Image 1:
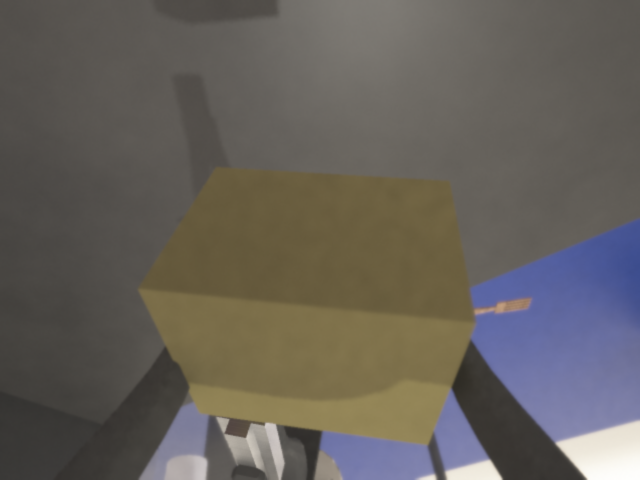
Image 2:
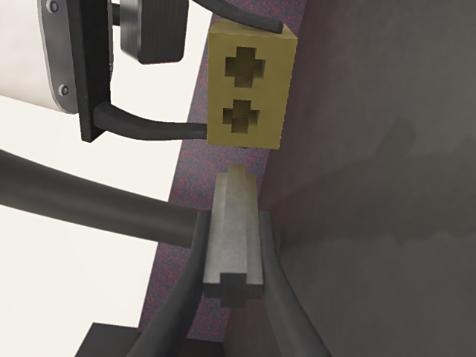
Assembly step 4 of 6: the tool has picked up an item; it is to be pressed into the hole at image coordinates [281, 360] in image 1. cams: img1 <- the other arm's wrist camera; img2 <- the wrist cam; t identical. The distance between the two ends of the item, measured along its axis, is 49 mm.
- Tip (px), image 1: (243, 410)
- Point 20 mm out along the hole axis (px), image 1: (288, 398)
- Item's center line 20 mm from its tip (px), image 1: (252, 437)
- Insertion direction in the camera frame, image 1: [-0.02, -0.76, -0.65]
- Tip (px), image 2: (236, 180)
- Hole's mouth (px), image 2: (240, 117)
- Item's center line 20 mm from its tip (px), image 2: (235, 214)
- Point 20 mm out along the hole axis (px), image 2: (240, 137)
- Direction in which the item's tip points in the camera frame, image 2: [0.01, -0.56, 0.83]
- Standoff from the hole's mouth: 29.2 mm
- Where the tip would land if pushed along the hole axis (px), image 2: (237, 144)
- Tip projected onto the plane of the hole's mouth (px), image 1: (226, 356)
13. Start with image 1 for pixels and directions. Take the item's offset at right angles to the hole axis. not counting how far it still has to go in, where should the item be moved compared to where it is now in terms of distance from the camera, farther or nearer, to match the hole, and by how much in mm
nearer, 5.8 mm
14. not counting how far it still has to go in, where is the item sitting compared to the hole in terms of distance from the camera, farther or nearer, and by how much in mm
farther, 5.8 mm
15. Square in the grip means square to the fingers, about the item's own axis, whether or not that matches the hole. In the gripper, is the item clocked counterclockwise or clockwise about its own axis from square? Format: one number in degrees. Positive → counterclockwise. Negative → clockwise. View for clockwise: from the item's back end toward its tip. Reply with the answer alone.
0
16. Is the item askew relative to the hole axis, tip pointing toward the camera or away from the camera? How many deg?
0 degrees
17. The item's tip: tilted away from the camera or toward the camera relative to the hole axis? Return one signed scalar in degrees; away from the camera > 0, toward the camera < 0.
0
